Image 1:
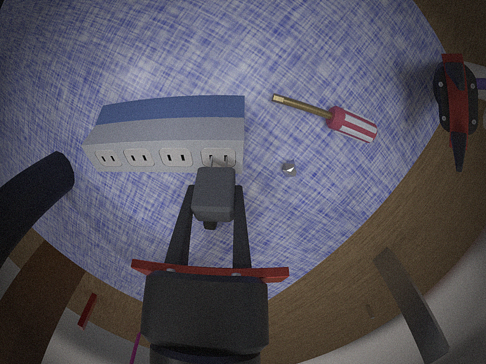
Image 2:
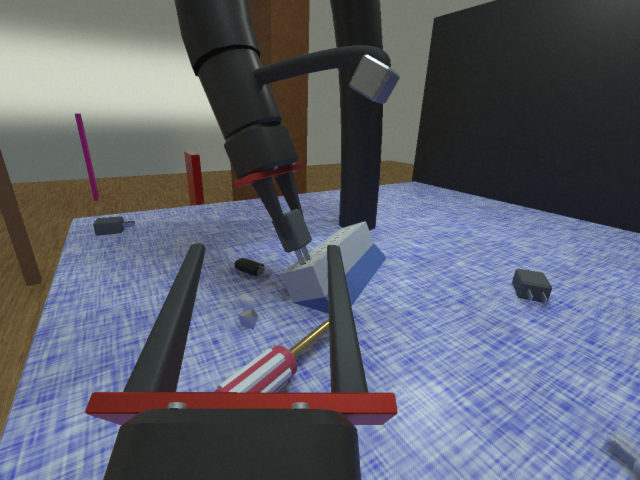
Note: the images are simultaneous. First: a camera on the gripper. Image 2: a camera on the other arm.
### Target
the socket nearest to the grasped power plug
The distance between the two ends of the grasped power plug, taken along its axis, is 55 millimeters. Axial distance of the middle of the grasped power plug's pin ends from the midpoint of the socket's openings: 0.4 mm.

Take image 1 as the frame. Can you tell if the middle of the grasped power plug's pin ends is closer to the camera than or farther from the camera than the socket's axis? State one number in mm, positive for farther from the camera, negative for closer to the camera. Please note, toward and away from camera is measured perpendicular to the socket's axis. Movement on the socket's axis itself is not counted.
-0.4

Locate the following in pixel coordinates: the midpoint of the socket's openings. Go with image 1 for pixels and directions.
[218, 158]

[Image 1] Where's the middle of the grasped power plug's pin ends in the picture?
[219, 158]

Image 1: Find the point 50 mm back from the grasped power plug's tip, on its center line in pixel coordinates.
[213, 211]

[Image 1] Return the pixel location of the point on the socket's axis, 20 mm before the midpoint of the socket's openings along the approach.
[216, 176]

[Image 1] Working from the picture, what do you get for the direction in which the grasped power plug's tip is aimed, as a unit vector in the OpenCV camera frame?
[0.02, -0.81, 0.58]

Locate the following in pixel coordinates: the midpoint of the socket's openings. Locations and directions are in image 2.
[306, 261]

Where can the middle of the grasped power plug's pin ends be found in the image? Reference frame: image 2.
[305, 261]

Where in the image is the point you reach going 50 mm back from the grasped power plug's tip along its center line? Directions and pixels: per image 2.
[286, 217]

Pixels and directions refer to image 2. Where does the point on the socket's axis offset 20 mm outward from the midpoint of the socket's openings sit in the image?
[299, 244]

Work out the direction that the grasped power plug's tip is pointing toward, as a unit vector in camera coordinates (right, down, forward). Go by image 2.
[0.39, 0.92, 0.11]

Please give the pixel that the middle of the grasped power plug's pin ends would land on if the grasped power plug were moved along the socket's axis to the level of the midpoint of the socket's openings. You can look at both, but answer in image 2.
[305, 262]

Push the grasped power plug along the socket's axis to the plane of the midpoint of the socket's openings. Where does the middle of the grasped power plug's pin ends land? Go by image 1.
[219, 158]

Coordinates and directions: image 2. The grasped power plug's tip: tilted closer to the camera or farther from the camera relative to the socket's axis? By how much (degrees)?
closer, 2 degrees

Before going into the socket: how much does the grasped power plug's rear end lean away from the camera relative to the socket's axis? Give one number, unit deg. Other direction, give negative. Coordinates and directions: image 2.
2
